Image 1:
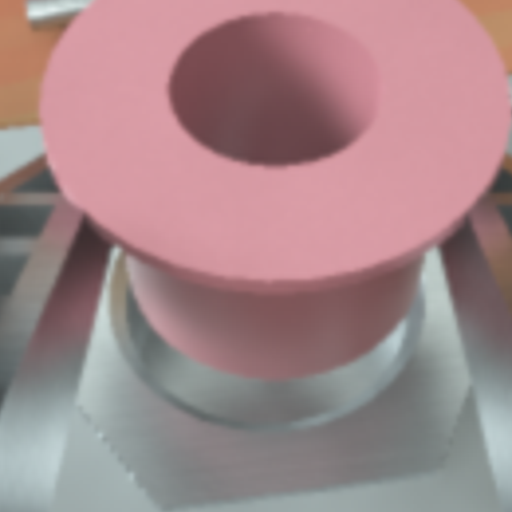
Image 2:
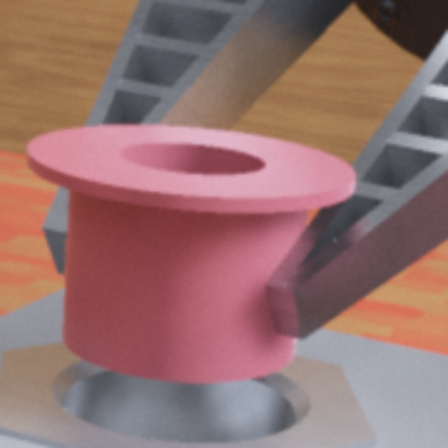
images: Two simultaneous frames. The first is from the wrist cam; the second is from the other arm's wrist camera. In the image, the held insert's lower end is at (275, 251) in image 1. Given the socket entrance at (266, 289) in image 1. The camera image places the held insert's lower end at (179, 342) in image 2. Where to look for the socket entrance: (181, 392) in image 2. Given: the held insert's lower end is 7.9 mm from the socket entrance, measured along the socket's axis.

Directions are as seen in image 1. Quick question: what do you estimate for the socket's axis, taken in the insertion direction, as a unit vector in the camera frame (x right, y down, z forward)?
[0.00, 0.63, 0.78]
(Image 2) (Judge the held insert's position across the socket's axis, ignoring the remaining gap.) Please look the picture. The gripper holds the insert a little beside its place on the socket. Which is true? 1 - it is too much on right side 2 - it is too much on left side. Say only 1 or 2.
2
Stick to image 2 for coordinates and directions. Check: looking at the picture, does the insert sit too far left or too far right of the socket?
Too far left
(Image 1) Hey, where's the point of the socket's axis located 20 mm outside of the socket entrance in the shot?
(265, 186)
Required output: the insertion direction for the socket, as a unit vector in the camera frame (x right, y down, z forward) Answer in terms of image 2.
[-0.09, 0.93, 0.35]
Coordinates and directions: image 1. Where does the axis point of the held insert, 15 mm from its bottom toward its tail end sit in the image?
(275, 169)
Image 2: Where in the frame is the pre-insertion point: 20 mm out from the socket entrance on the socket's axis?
(191, 266)
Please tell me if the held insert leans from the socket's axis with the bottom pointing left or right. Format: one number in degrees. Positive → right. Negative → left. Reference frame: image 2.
0
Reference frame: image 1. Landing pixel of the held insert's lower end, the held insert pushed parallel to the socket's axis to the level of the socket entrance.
(275, 288)
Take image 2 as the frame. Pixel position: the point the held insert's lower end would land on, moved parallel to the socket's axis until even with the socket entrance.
(175, 391)
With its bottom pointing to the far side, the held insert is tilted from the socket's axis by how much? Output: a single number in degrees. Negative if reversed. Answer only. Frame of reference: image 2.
0
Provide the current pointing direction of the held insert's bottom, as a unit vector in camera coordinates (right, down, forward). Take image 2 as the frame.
[-0.09, 0.93, 0.35]
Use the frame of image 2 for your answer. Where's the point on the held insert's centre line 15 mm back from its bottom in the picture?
(186, 245)
